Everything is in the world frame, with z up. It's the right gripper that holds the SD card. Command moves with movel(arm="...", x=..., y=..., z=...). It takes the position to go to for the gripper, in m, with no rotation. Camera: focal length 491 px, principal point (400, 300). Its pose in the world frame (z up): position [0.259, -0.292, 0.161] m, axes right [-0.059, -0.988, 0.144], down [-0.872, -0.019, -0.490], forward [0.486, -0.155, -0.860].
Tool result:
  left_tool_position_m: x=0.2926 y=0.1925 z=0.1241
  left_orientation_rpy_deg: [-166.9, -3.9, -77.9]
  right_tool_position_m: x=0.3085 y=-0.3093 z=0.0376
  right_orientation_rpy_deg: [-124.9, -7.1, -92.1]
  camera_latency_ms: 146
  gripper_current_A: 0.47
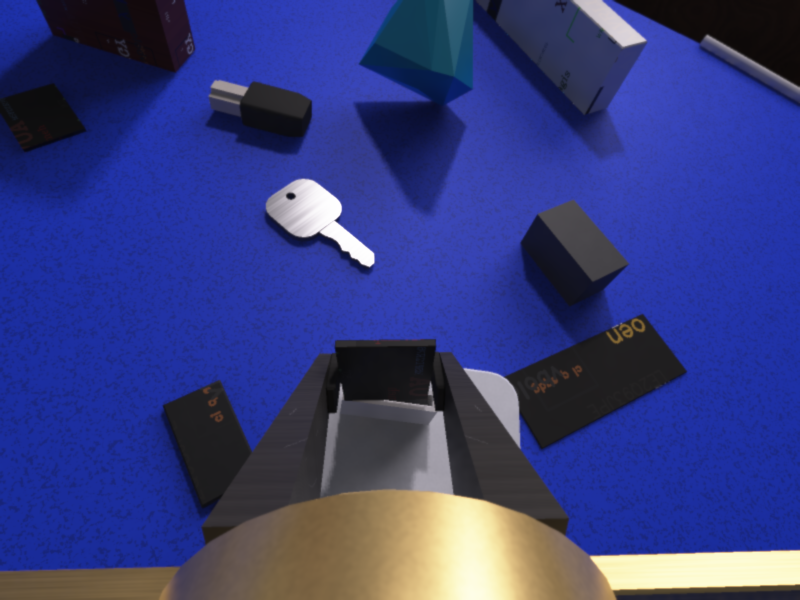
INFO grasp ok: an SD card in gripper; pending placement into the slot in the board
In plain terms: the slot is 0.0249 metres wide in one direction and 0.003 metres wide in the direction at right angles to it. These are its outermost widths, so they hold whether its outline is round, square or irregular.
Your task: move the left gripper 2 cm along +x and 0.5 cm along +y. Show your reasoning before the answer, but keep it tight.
Now at x=0.2926 y=0.1925 z=0.1241
Move by x=0.0200 y=0.0050 z=0.0000
x: 0.2926 + 0.0200 = 0.3126
y: 0.1925 + 0.0050 = 0.1975
z: 0.1241 + 0.0000 = 0.1241
Answer: movel(arm="left", x=0.3126, y=0.1975, z=0.1241)

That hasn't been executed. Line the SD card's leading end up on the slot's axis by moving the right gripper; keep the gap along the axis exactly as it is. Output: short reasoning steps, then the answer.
Now at x=0.3085 y=-0.3093 z=0.0376
Move by x=0.0010 y=-0.0017 z=0.0000
x: 0.3085 + 0.0010 = 0.3095
y: -0.3093 - 0.0017 = -0.3110
z: 0.0376 + 0.0000 = 0.0376
Answer: movel(arm="right", x=0.3095, y=-0.3110, z=0.0376)
